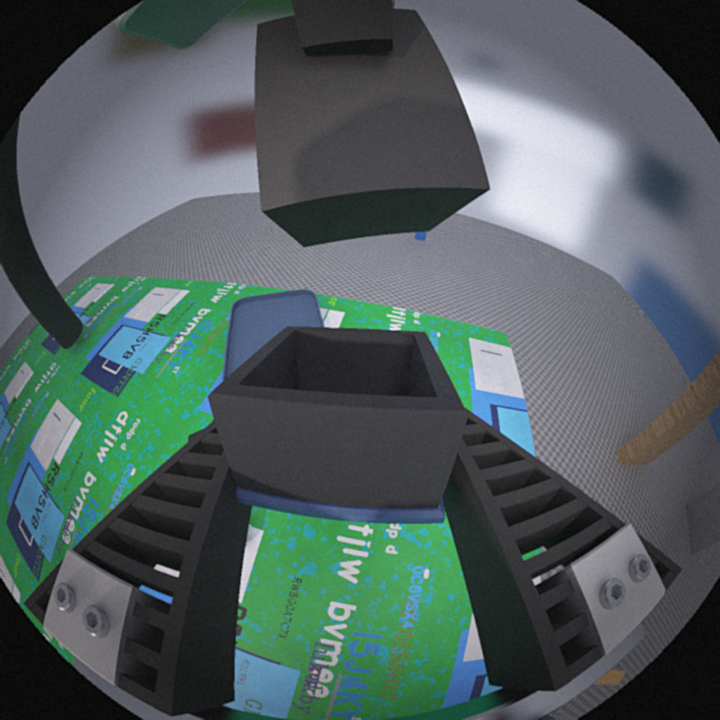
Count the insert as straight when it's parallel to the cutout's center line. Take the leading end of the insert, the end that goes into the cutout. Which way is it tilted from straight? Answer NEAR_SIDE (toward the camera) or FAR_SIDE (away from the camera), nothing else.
NEAR_SIDE
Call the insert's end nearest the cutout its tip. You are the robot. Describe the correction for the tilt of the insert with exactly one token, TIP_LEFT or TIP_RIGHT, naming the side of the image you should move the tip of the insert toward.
TIP_LEFT
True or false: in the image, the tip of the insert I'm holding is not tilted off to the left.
True
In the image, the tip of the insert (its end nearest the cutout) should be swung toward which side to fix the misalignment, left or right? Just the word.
left
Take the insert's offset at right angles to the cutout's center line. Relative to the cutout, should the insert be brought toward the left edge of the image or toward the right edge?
It should be brought toward the left edge.
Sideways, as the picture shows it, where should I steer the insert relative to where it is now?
Further left
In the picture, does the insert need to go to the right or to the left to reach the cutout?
It needs to go to the left.
